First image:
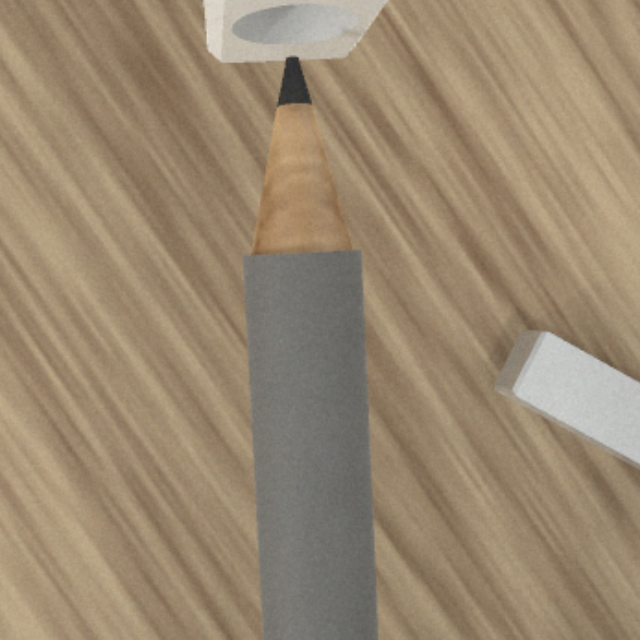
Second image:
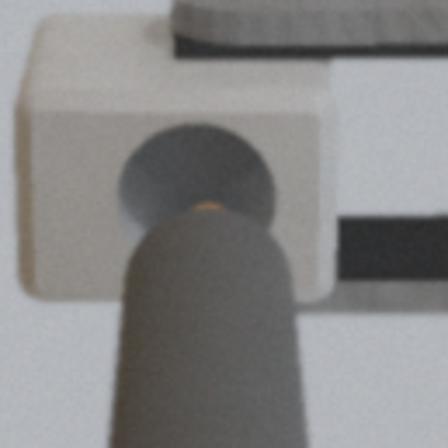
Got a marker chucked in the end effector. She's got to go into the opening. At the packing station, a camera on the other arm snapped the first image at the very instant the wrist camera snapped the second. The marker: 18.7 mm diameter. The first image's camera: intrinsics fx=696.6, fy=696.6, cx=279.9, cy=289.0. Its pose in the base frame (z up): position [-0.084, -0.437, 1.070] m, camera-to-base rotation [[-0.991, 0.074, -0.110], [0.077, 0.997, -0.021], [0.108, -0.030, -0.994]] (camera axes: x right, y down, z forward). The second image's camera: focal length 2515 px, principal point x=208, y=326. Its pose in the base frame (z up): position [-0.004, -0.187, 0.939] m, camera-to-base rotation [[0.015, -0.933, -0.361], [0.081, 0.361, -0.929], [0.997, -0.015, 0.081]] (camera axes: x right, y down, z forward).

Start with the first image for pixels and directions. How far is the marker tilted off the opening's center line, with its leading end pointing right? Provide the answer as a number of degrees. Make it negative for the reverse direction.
1

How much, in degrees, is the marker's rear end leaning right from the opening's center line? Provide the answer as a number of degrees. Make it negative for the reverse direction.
-1

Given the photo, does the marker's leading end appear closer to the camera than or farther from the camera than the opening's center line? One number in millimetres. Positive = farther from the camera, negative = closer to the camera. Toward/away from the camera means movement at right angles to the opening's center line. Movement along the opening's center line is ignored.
-1.6

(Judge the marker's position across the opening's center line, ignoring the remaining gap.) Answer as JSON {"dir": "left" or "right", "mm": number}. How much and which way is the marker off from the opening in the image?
{"dir": "left", "mm": 0.7}

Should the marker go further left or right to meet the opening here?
right
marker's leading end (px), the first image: x=292, y=57
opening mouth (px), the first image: x=294, y=26
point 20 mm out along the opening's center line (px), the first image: x=302, y=154
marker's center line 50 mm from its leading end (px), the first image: x=307, y=376
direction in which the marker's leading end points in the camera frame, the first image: [-0.05, -1.00, -0.06]
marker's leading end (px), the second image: x=208, y=207
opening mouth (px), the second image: x=196, y=200
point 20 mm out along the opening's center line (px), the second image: x=194, y=254
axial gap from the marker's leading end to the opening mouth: 5.3 mm
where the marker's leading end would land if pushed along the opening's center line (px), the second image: x=208, y=193
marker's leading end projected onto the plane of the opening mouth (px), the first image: x=290, y=23
